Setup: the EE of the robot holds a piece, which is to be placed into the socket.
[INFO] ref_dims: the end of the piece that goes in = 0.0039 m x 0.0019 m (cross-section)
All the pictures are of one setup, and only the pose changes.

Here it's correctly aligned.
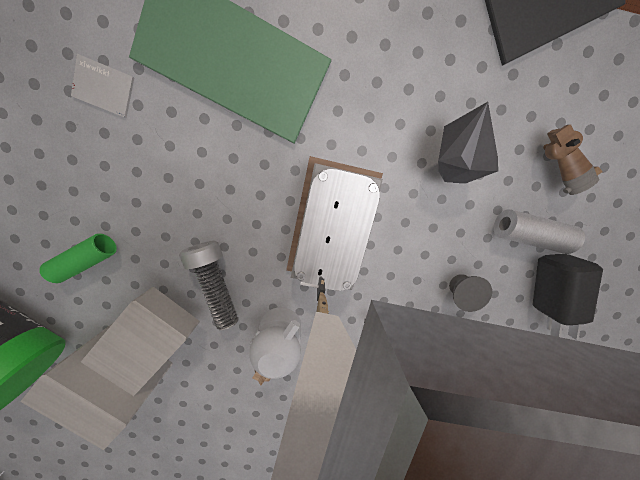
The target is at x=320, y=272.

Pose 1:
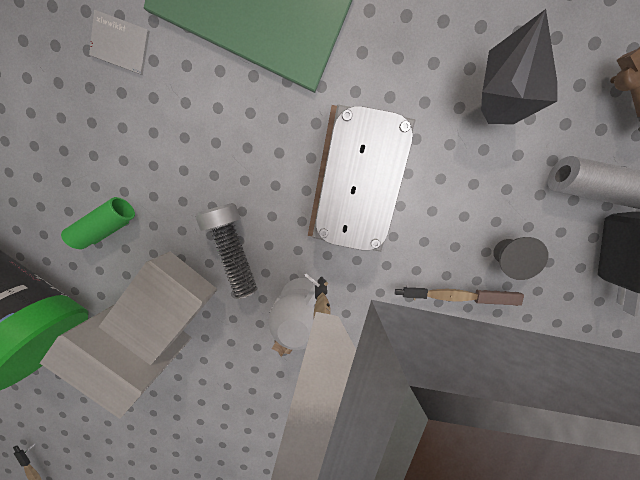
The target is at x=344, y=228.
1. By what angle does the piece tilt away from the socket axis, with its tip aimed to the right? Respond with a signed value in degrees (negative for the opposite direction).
-5
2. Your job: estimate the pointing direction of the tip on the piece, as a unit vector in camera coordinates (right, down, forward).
[-0.02, -0.25, 0.97]

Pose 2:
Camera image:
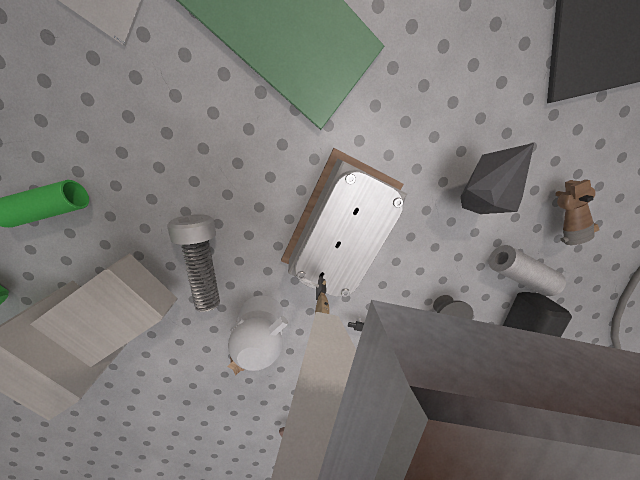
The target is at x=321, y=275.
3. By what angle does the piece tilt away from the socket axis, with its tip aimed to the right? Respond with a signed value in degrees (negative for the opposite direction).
2
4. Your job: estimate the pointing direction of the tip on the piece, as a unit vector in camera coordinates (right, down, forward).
[-0.02, -0.25, 0.97]

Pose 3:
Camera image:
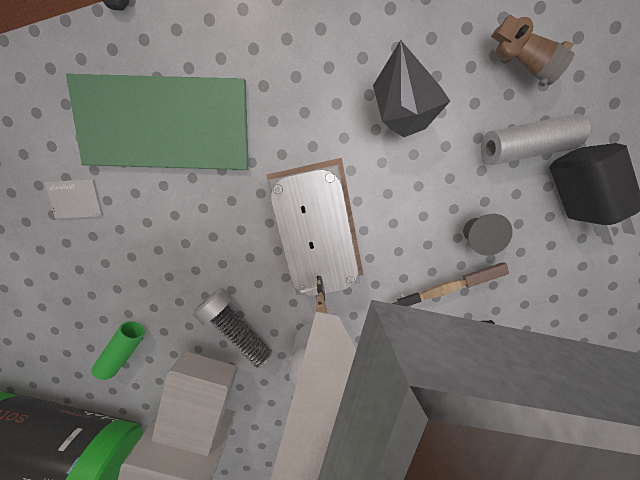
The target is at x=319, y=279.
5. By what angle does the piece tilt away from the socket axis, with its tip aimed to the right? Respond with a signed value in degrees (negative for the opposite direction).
-2
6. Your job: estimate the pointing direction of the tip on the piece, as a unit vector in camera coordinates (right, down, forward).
[-0.02, -0.25, 0.97]

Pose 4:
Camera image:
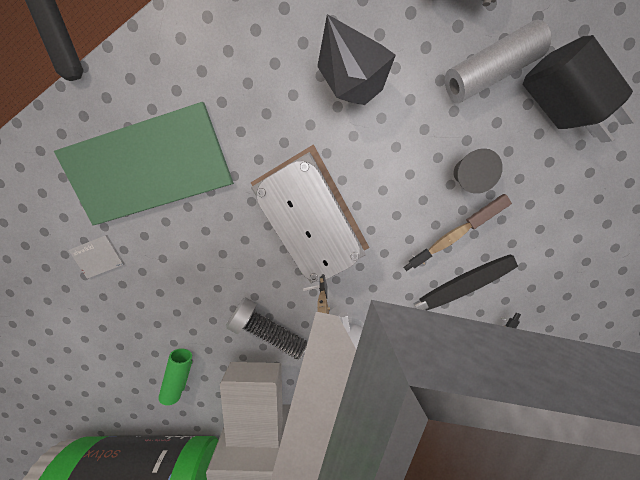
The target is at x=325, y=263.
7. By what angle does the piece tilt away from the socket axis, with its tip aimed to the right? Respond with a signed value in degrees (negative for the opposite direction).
0
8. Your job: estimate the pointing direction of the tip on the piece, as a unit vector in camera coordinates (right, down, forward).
[0.02, -0.27, 0.96]
